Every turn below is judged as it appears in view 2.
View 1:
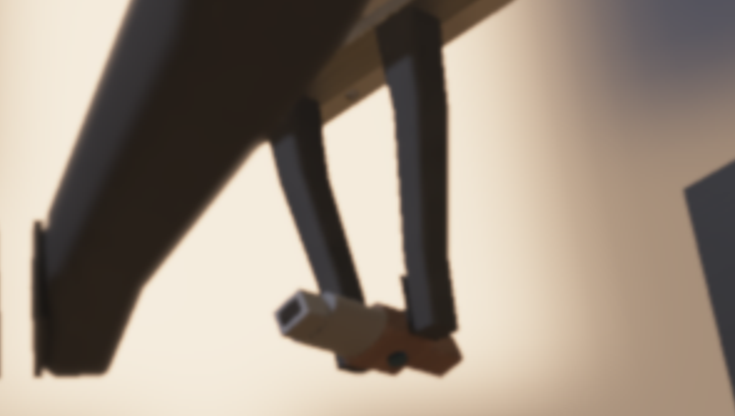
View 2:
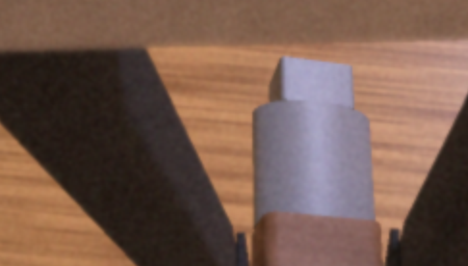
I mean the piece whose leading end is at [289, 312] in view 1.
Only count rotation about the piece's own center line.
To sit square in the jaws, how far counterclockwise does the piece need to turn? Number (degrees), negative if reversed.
+15
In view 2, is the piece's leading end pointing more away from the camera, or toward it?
Away
